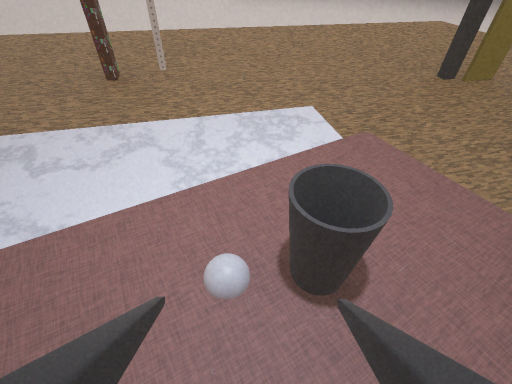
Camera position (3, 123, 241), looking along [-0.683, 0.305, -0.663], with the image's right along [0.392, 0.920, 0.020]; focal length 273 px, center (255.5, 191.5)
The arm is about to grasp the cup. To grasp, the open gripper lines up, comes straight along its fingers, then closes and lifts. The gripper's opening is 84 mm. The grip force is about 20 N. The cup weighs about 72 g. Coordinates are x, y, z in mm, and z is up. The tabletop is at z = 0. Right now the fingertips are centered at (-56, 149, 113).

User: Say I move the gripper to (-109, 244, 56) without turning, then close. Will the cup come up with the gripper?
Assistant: Yes.

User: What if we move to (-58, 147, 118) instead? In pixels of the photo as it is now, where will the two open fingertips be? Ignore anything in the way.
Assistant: (158, 293) and (334, 296)

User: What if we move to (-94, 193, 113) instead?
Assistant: (226, 221) and (359, 223)

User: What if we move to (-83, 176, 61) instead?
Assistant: (213, 287) and (331, 289)

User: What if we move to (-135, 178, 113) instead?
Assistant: (189, 187) and (306, 189)

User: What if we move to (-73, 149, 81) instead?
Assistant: (171, 301) and (309, 303)

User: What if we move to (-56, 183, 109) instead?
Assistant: (232, 280) and (388, 282)

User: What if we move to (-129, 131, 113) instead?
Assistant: (118, 210) and (248, 212)
